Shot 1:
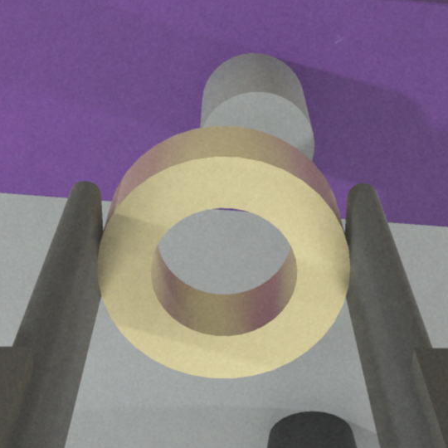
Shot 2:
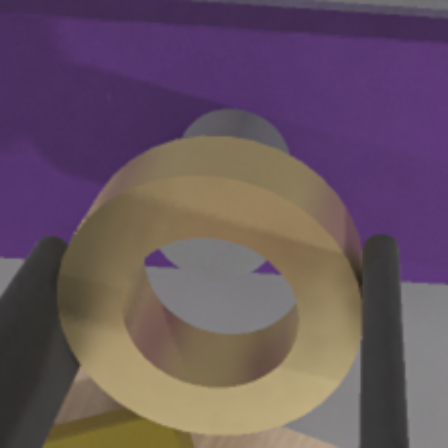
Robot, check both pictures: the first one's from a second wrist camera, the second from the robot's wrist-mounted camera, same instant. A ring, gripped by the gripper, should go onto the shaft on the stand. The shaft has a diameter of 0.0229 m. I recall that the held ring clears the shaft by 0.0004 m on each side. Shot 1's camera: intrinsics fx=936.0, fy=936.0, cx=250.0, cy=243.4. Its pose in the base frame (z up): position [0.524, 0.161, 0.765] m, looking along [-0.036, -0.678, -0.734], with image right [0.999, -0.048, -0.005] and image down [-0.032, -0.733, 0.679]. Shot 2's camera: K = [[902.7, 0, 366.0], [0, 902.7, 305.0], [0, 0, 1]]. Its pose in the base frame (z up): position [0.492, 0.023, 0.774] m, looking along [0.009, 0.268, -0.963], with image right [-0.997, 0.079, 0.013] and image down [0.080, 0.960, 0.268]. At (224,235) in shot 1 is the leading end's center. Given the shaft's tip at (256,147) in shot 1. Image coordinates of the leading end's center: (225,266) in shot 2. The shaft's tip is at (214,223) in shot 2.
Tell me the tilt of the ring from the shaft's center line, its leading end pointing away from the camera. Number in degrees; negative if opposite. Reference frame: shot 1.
-0.3
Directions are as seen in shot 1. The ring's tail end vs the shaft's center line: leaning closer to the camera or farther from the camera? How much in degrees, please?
0.3 degrees farther
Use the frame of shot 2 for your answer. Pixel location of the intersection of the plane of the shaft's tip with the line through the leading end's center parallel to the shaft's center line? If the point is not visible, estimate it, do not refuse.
(246,191)
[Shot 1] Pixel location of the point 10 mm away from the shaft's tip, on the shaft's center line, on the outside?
(258,166)
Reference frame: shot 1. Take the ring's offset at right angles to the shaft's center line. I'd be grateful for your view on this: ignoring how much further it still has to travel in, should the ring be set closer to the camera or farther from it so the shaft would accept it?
closer
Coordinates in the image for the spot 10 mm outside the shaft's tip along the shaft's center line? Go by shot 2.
(205,250)
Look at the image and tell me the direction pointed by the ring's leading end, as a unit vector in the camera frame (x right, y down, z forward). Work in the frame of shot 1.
[-0.02, -0.46, 0.89]
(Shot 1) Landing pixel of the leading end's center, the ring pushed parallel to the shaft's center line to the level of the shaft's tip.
(224,176)
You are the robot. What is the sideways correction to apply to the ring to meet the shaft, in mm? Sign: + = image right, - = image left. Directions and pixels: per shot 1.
+7 mm
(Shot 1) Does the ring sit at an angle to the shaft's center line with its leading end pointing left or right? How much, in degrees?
0.0 degrees
